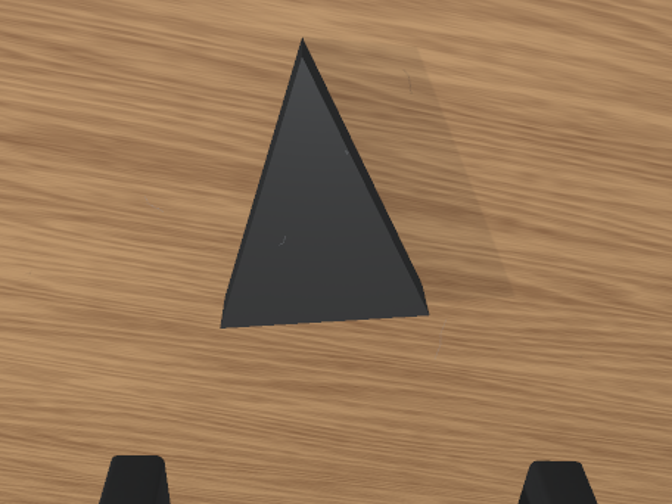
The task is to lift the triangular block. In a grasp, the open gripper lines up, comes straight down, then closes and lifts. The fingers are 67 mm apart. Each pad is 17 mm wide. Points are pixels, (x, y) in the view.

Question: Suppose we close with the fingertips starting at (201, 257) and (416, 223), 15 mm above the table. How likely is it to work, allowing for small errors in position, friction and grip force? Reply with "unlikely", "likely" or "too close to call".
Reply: too close to call
